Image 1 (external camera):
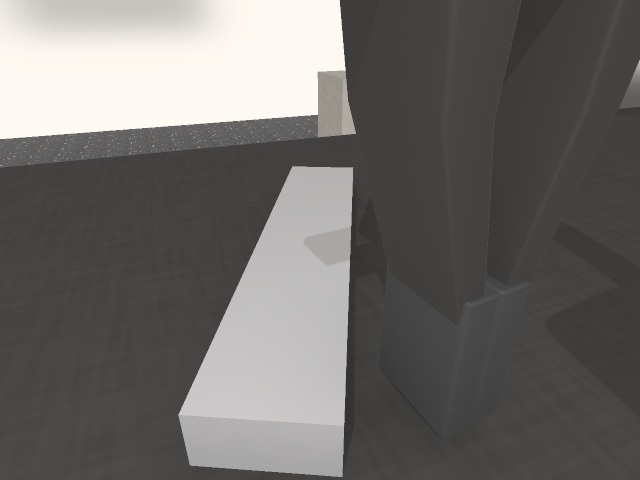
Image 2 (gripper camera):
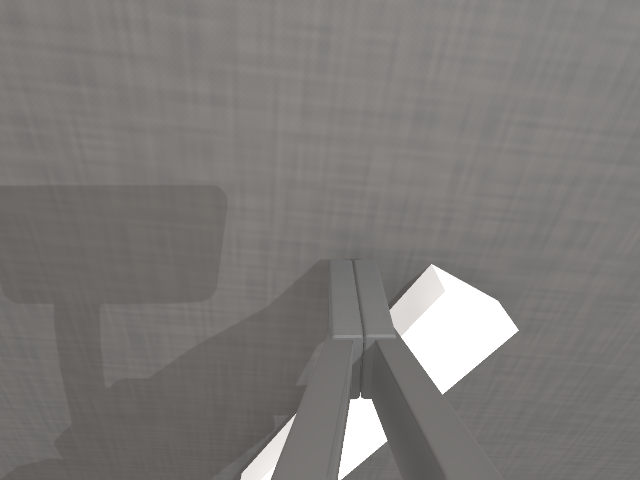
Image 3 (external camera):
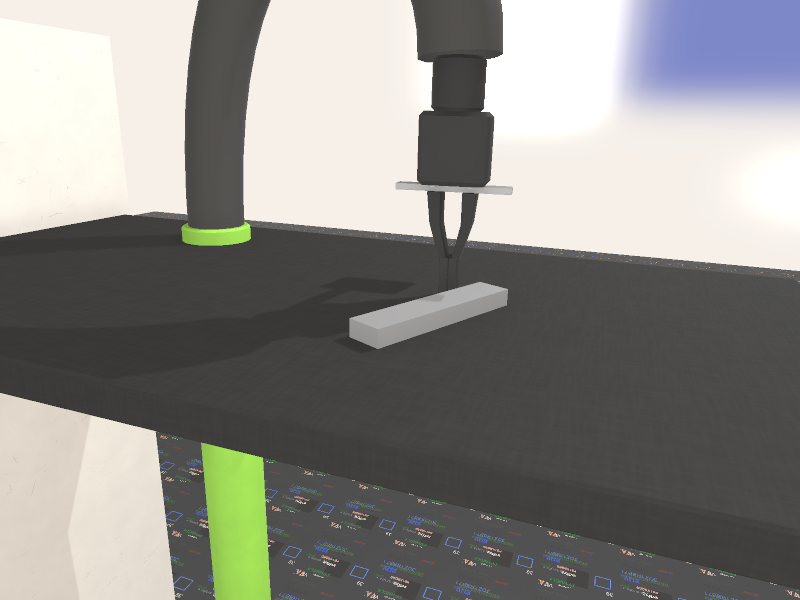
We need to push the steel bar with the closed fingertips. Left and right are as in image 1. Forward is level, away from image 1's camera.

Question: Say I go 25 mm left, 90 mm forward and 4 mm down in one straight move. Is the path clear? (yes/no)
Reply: no
